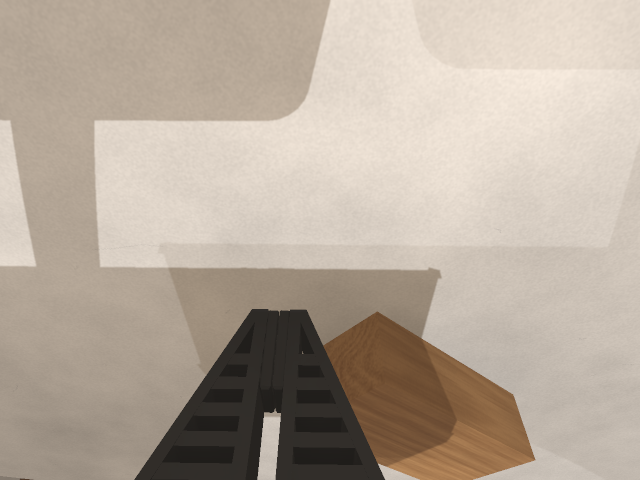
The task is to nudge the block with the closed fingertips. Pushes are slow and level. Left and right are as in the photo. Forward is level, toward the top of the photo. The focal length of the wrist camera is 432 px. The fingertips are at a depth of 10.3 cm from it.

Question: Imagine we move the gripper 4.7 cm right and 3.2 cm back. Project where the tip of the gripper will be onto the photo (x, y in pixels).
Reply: (449, 392)

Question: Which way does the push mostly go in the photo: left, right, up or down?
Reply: right

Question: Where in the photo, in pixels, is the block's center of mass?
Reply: (414, 410)

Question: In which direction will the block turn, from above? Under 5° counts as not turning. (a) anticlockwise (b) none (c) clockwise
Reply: c
